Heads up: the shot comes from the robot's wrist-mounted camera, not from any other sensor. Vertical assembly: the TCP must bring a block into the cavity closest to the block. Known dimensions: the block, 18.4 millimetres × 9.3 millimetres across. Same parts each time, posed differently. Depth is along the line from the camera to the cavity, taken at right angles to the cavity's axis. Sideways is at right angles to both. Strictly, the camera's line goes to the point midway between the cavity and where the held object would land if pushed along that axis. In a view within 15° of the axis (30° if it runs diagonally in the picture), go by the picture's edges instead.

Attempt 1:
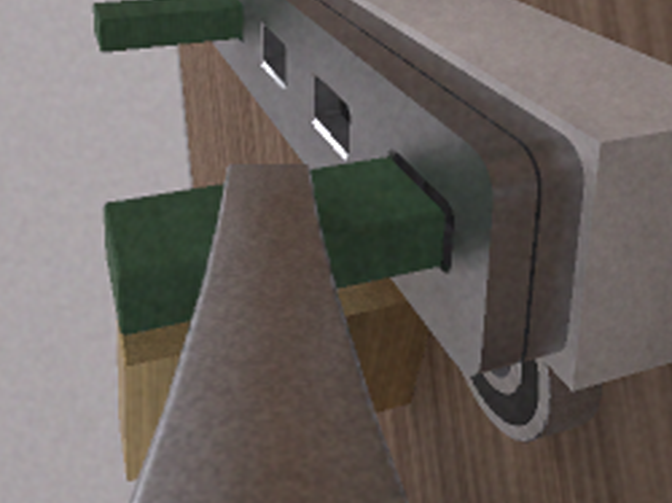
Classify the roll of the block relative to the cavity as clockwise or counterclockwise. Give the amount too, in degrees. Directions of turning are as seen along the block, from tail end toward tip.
0.0°
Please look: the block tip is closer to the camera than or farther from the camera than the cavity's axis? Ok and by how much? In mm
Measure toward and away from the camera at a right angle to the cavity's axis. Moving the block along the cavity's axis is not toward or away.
0 mm

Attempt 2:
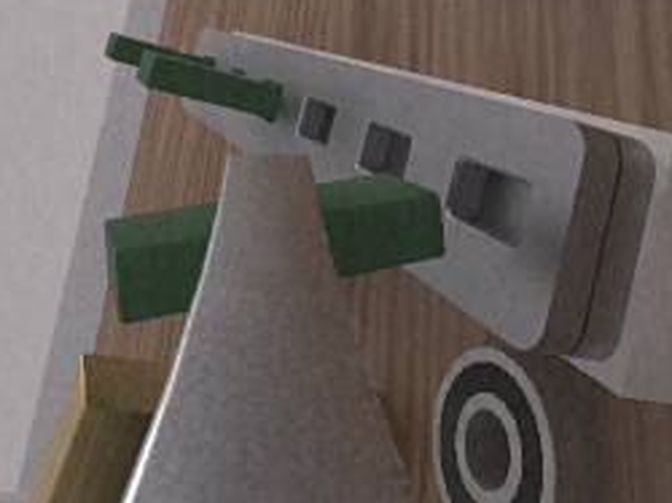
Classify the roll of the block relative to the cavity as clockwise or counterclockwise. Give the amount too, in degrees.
counterclockwise, 4.3°
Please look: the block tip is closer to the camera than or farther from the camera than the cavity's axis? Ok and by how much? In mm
closer, 3 mm

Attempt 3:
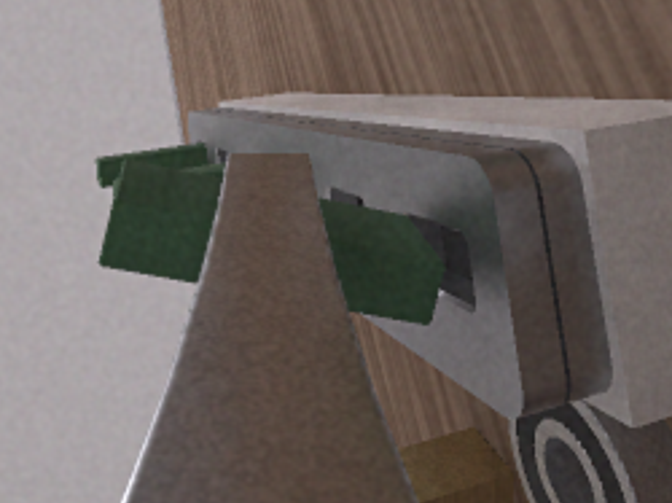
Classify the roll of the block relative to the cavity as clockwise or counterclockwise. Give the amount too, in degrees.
clockwise, 13.0°
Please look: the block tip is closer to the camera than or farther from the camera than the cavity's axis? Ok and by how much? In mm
closer, 2 mm

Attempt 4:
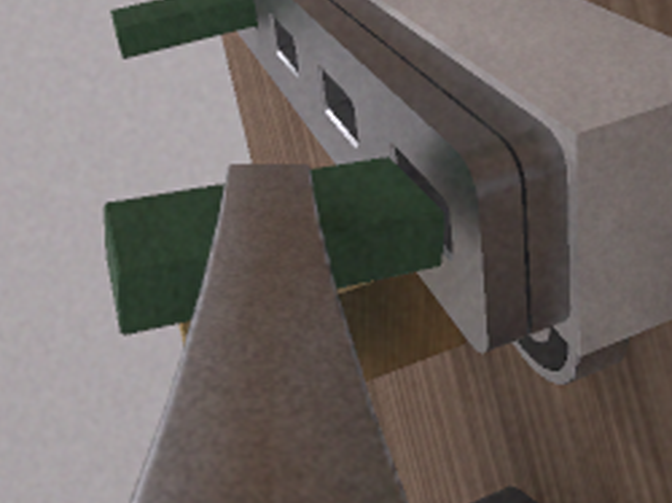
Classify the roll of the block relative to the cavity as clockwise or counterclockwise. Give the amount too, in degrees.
counterclockwise, 1.8°
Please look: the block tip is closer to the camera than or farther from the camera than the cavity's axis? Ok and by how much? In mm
closer, 6 mm
